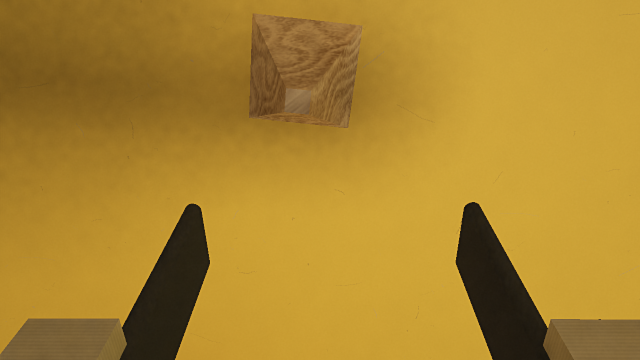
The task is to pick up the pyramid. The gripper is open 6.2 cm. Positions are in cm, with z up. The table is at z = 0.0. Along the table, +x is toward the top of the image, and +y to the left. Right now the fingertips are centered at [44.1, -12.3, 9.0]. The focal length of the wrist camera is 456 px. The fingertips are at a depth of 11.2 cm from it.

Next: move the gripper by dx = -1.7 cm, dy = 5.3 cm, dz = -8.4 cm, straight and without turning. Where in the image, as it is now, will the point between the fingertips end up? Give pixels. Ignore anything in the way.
[206, 152]

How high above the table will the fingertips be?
0.5 cm

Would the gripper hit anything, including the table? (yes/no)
no
